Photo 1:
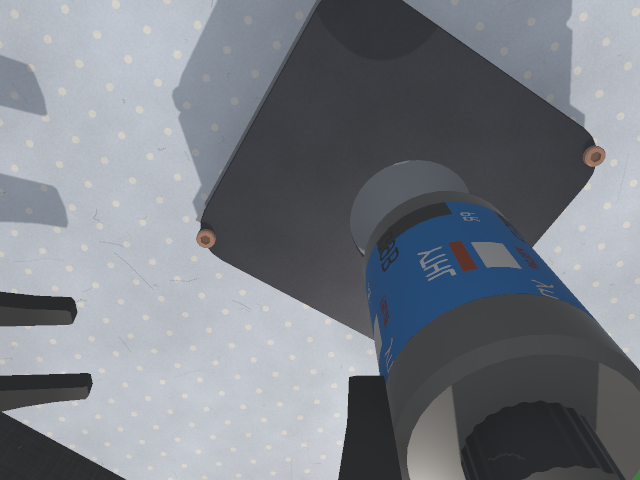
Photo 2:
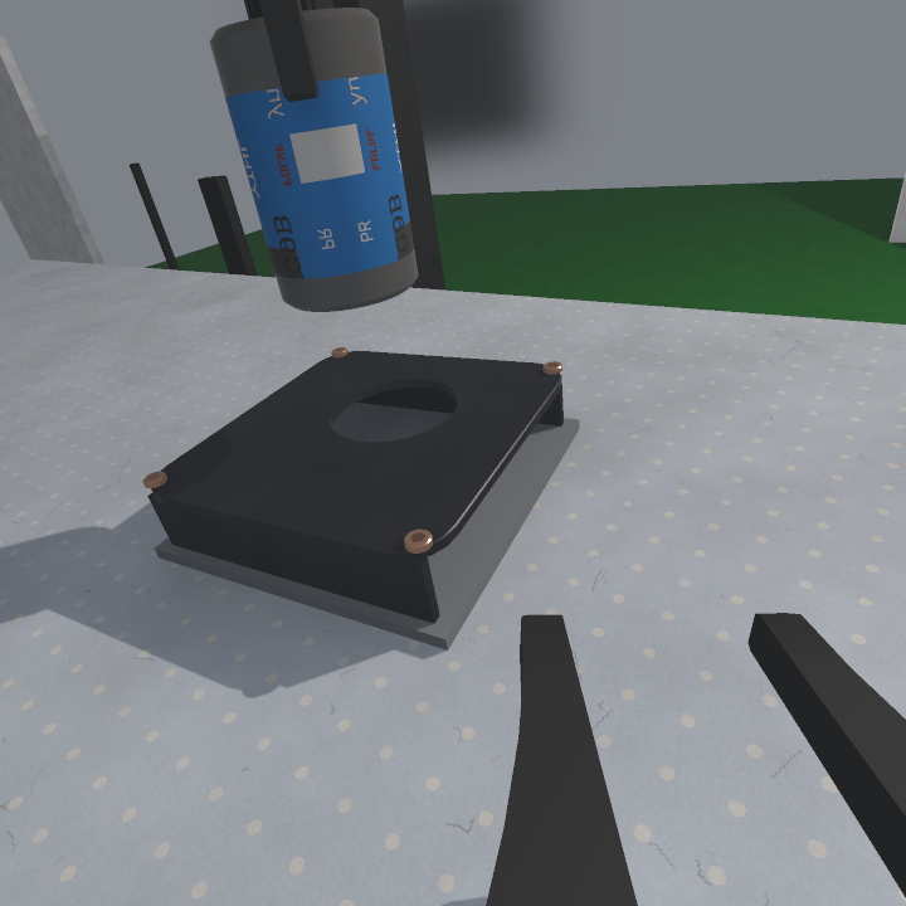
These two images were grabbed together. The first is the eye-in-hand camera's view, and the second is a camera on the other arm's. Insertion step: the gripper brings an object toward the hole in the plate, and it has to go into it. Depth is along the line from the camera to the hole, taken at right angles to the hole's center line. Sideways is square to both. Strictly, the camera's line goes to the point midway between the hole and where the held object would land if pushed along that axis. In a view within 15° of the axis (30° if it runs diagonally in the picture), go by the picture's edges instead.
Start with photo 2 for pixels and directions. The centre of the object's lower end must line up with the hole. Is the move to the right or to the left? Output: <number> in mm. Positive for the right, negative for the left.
5
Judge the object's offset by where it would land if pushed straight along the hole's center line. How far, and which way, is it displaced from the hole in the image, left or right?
5 mm left
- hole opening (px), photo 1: [412, 221]
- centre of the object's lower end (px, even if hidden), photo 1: [437, 260]
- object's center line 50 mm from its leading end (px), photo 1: [492, 377]
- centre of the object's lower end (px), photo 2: [351, 290]
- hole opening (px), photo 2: [394, 408]
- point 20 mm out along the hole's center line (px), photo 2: [382, 354]
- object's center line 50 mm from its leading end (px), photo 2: [311, 105]
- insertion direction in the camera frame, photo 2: [0.14, 0.84, 0.53]
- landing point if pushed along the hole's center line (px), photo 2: [379, 410]
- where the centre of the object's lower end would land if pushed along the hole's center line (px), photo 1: [412, 208]
